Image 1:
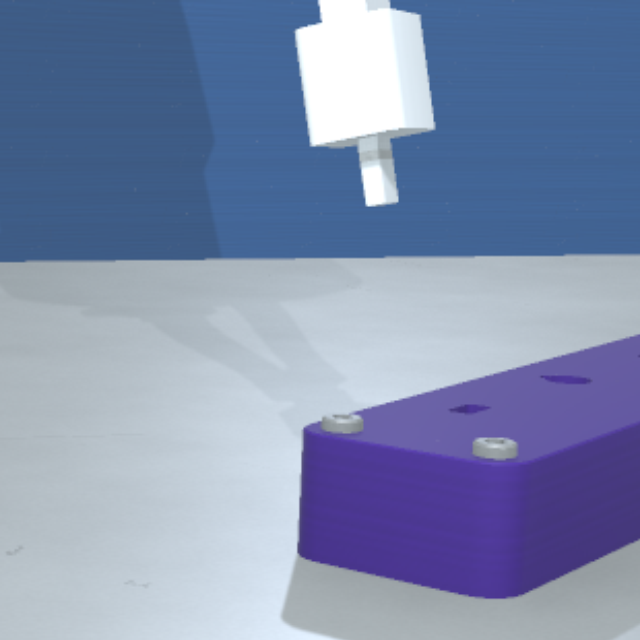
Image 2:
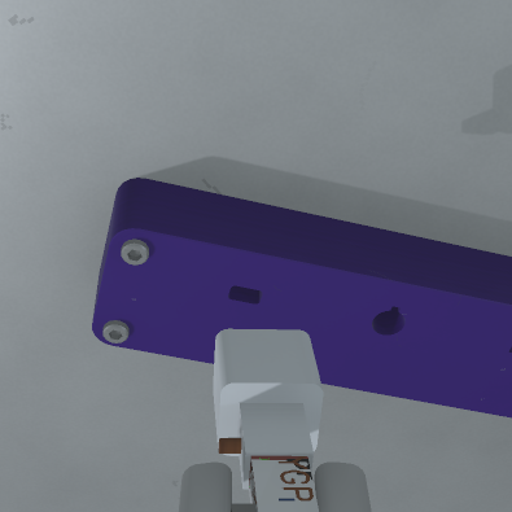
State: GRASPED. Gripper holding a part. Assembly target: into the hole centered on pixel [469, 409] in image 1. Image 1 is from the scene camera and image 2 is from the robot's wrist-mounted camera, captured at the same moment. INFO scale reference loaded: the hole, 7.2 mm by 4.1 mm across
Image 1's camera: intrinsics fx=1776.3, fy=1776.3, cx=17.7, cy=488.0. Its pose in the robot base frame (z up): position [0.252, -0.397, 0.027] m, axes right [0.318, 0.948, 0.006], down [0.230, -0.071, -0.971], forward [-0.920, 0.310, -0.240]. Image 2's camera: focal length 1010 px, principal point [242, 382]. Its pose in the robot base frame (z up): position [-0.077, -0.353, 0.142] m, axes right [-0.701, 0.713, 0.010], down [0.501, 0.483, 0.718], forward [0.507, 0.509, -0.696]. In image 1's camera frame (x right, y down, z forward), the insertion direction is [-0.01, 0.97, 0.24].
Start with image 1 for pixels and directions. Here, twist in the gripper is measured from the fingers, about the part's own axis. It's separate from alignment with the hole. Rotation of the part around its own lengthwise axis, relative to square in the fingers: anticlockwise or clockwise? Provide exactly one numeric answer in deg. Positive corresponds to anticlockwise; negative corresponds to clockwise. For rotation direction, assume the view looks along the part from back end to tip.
-4
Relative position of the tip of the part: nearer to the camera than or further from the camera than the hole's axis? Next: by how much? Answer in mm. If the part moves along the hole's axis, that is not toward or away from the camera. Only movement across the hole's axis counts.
Further, 5.3 mm
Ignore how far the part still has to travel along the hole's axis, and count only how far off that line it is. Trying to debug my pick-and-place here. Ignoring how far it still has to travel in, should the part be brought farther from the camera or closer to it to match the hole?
Closer
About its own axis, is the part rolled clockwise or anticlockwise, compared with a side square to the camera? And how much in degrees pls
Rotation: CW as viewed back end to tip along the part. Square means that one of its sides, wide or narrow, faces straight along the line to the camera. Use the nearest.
Clockwise, 20°
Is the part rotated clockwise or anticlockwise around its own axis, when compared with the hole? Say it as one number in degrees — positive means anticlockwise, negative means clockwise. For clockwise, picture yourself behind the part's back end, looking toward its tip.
+11
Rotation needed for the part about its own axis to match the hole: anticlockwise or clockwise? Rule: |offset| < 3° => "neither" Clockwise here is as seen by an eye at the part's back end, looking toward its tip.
Clockwise
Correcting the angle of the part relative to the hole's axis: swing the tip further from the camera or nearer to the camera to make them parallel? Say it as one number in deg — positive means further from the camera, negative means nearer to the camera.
+6
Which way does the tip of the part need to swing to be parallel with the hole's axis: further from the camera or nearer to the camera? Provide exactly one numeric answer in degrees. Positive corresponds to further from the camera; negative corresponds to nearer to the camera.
+6
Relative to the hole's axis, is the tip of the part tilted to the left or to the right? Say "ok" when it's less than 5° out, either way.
Right
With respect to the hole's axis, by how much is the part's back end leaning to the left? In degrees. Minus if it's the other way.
+11
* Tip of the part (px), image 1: [382, 204]
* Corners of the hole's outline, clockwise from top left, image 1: [445, 410], [468, 403], [493, 407], [470, 414]
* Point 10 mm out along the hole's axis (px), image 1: [474, 342]
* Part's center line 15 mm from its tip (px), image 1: [368, 104]
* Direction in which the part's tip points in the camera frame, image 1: [0.16, 0.98, 0.09]
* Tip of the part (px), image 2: [256, 336]
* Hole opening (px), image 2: [245, 295]
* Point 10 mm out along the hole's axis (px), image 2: [246, 326]
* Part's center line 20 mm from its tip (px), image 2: [265, 396]
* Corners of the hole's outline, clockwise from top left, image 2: [231, 285], [263, 291], [258, 304], [227, 298]
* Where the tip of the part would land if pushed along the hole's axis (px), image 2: [253, 238]
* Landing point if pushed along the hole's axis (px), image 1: [371, 397]
